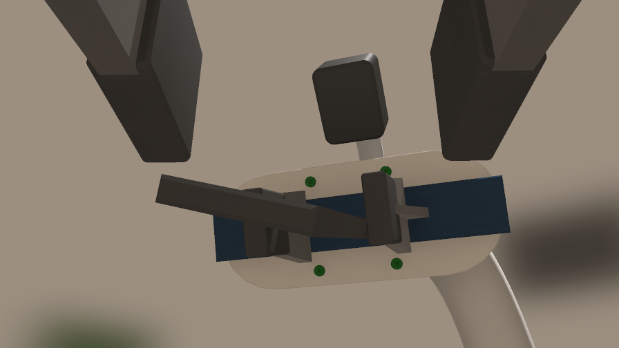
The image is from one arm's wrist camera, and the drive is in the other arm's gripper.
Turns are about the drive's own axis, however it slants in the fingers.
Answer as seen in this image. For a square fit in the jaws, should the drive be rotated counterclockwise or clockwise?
Counterclockwise
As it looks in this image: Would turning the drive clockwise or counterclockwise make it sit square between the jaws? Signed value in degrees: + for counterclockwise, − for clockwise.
18
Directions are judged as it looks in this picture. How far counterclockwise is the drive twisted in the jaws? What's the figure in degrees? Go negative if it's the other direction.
-18
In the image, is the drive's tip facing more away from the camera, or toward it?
Toward
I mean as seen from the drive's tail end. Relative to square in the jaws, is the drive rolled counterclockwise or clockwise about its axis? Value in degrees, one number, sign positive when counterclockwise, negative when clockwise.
18
